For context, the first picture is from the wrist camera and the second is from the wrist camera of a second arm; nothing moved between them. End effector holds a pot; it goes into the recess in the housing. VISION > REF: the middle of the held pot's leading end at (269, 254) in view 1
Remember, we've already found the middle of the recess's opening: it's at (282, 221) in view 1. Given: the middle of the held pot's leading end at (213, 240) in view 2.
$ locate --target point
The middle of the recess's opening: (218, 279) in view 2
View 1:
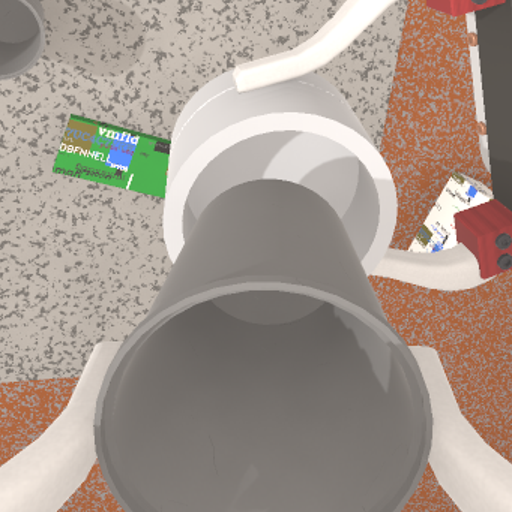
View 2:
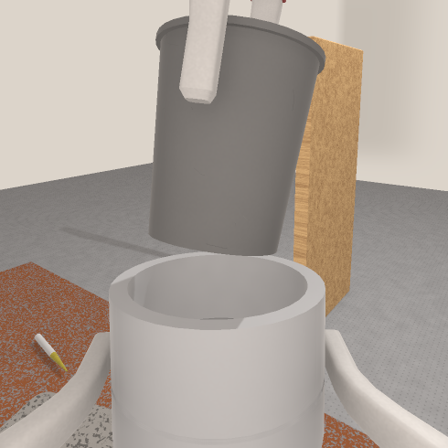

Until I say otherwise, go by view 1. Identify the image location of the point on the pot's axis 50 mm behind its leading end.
(265, 395)

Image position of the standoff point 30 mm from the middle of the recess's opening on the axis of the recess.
(300, 295)

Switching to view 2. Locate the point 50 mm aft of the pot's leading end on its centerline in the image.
(236, 80)

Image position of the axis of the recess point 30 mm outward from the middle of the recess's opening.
(217, 178)

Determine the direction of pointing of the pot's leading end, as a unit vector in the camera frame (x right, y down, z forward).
[-0.14, 0.99, -0.03]

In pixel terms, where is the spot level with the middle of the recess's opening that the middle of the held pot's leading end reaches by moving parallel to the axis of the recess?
(213, 273)

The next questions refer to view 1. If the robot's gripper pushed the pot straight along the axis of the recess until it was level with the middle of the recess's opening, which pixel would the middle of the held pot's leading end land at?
(264, 230)

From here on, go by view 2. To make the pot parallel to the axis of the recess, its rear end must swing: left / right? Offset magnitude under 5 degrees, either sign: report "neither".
left

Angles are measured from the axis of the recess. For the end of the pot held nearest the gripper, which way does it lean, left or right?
right

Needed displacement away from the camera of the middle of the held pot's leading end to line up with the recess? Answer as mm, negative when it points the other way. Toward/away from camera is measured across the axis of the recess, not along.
-5

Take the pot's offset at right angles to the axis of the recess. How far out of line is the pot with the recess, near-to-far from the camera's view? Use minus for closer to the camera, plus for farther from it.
+5 mm

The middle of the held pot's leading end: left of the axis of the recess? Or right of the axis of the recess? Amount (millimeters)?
left, 1 mm

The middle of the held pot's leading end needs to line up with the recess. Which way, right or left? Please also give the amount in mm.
right, 1 mm

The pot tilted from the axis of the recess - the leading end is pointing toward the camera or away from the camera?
toward

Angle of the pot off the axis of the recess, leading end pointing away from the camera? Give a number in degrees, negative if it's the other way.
-5

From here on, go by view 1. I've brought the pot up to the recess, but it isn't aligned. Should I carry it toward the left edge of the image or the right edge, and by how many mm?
The right edge, 5 mm

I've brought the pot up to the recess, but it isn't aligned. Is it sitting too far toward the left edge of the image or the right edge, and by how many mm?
The left edge, 5 mm
